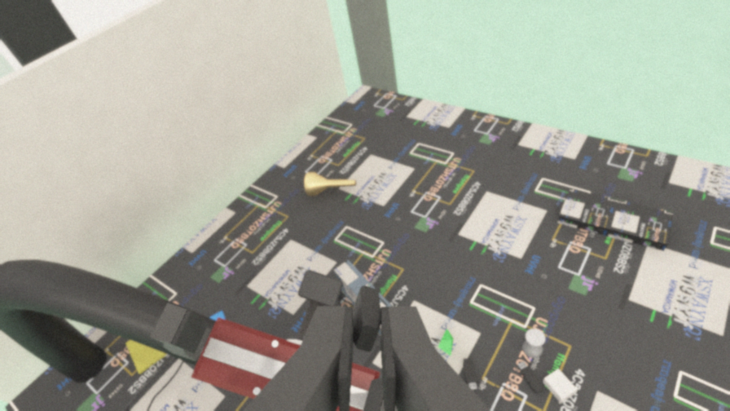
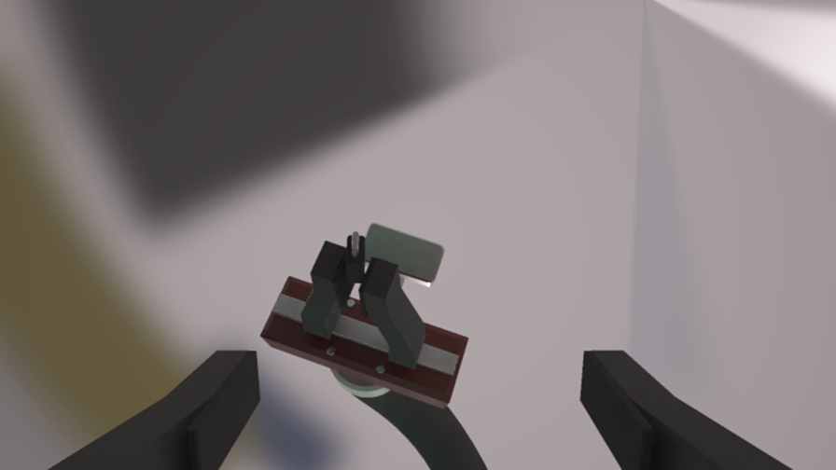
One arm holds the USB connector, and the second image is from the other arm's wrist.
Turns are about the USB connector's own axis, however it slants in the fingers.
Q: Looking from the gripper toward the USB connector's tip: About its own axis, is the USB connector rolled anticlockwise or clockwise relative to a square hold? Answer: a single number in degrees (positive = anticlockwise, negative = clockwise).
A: -18.9

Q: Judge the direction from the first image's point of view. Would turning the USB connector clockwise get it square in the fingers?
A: no

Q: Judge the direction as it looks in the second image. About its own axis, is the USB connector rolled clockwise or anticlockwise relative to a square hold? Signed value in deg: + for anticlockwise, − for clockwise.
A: 18.9
